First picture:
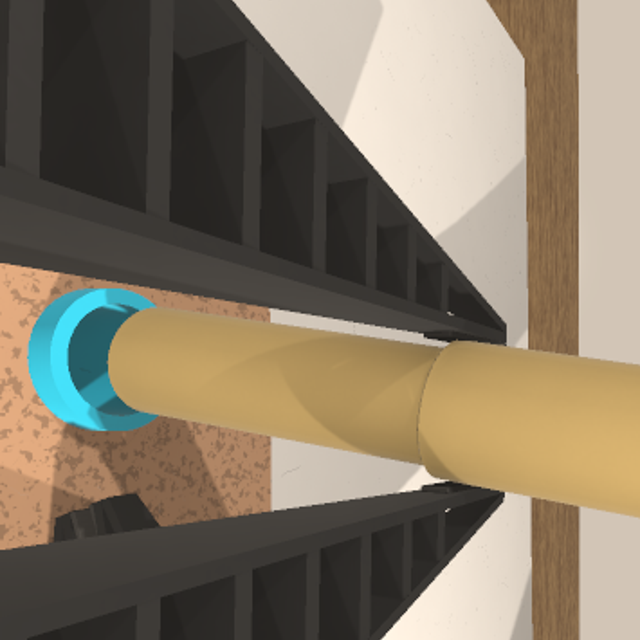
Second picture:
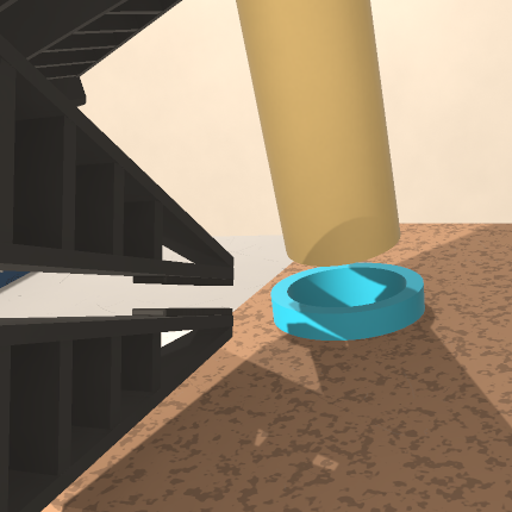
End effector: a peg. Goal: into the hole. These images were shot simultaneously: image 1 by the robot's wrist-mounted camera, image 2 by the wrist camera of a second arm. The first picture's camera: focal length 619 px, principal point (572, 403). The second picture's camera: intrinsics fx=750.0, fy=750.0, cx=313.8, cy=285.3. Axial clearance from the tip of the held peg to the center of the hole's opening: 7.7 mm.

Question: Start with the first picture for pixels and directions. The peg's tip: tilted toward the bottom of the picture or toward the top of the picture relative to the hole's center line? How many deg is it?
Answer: Up, 7.4°
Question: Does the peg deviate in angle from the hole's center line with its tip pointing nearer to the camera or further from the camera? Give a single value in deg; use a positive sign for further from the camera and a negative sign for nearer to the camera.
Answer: 2.1
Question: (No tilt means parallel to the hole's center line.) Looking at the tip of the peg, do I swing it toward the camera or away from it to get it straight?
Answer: Toward
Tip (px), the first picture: (159, 360)
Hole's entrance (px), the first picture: (122, 360)
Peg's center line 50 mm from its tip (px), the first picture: (414, 403)
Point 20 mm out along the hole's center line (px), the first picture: (219, 361)
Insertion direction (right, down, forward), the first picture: [-0.98, -0.02, 0.19]
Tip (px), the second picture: (343, 241)
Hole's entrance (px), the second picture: (346, 285)
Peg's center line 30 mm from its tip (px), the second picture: (312, 55)
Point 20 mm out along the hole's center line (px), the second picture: (336, 167)
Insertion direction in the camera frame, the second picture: [0.09, 0.94, 0.32]
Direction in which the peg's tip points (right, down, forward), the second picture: [0.17, 0.89, 0.42]
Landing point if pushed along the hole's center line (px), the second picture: (346, 285)
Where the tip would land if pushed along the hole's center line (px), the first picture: (122, 360)
